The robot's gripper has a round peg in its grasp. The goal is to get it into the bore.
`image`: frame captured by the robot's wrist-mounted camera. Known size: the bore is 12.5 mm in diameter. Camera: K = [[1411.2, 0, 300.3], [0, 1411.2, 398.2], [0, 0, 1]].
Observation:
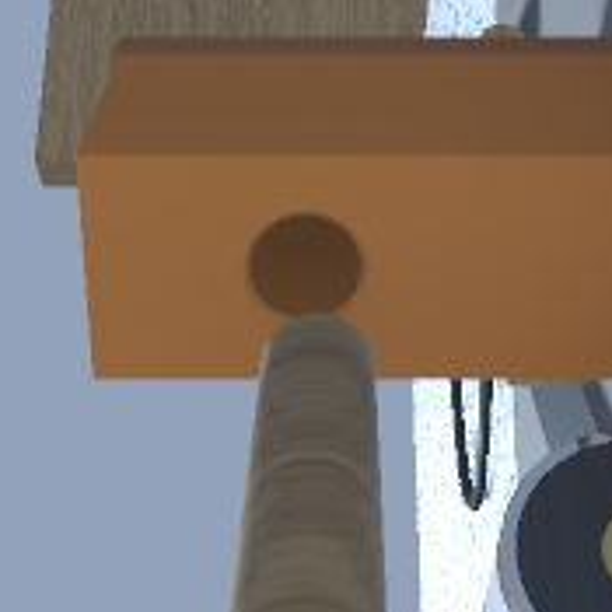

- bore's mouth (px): (305, 270)
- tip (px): (318, 365)
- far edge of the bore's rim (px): (306, 321)
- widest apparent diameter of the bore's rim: 112 px
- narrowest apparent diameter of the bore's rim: 103 px
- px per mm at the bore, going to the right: 9.0
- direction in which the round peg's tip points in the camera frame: [0.03, -0.44, 0.90]
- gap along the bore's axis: 9.2 mm
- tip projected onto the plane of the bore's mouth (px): (317, 328)
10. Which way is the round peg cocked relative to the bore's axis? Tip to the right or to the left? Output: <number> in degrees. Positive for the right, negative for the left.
1.5
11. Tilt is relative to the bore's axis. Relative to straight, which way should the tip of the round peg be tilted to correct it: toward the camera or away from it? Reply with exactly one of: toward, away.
toward
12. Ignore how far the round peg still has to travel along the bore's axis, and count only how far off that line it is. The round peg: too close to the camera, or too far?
Too far
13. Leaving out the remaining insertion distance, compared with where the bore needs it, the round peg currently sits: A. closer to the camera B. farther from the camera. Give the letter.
B
